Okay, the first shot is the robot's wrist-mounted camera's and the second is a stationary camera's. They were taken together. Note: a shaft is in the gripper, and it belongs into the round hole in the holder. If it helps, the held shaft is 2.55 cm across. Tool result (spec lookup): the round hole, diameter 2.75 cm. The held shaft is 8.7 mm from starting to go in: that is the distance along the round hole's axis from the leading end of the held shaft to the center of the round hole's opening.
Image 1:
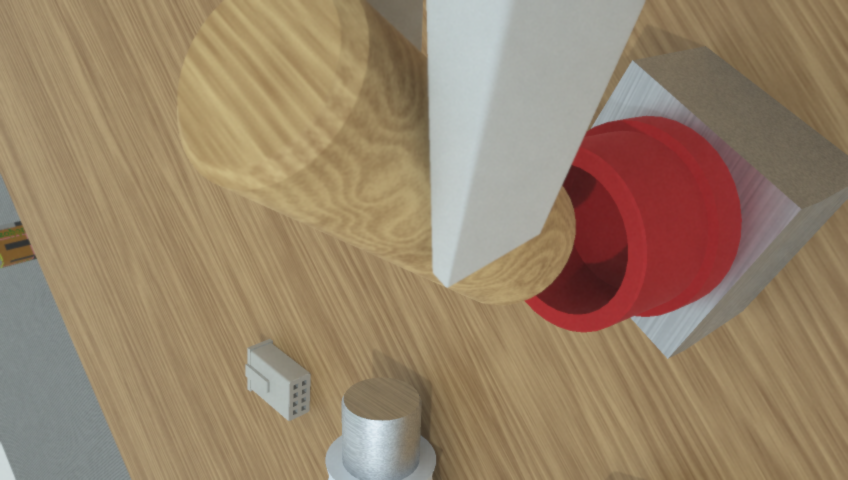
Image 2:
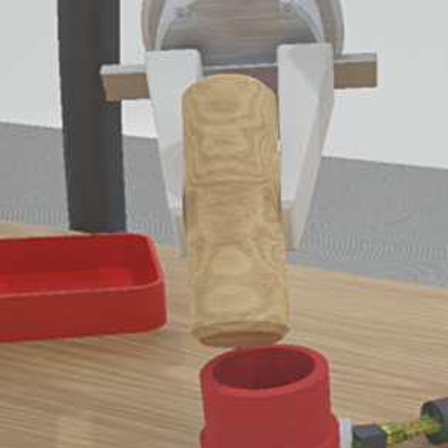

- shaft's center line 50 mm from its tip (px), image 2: x=231, y=158
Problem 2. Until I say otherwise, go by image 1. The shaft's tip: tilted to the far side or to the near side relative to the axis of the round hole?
far side
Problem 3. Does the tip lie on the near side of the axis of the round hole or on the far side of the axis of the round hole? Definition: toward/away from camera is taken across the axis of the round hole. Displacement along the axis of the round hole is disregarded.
far side
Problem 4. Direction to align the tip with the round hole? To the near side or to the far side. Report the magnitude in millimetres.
near side, 4.0 mm
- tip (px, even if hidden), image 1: x=508, y=235
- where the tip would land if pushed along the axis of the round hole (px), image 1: x=542, y=226
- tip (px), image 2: x=241, y=339
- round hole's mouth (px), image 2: x=264, y=367
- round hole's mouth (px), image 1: x=563, y=239
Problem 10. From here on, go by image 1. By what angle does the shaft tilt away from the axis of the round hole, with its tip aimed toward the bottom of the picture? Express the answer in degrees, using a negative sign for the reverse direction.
20
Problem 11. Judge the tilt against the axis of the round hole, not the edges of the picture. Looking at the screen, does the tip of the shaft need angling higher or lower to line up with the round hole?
Higher
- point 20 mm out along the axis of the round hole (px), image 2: x=257, y=295
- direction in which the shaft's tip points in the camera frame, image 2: [0.08, 0.98, -0.17]
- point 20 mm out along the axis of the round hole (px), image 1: x=483, y=263
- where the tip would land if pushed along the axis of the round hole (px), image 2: x=244, y=370
